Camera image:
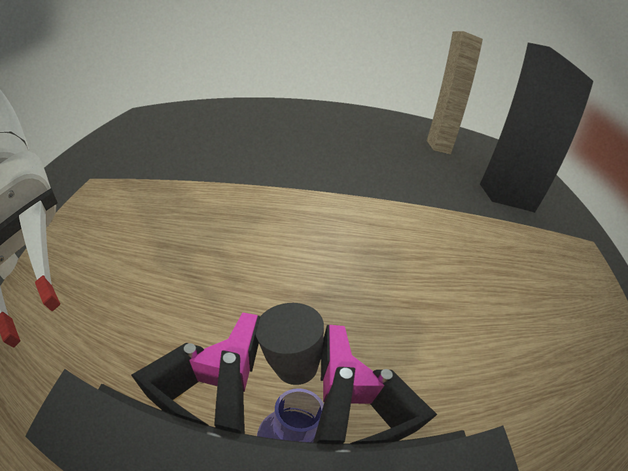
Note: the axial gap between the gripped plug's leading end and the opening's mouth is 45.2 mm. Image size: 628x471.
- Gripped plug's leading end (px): [296, 367]
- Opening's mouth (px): [300, 409]
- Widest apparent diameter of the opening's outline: 43 px
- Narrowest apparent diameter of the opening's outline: 36 px
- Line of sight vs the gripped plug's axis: 33°
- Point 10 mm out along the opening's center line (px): [301, 403]
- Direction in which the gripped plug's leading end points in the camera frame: [0.05, 0.88, 0.47]
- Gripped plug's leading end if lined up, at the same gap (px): [309, 374]
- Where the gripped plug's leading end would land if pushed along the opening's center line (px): [290, 403]
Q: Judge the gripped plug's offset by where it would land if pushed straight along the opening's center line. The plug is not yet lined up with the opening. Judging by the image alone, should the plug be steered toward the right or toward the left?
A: Toward the right
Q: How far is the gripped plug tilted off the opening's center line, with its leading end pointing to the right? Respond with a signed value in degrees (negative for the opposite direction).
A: 11
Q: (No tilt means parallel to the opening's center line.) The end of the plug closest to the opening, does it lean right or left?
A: It leans right.
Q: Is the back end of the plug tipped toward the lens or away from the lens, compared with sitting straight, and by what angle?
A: Toward the lens, 2°
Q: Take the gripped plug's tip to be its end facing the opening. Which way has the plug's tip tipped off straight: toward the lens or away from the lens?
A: Away from the lens, by 2°.
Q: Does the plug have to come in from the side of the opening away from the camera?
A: Yes
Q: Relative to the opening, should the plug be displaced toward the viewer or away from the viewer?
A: Toward the viewer
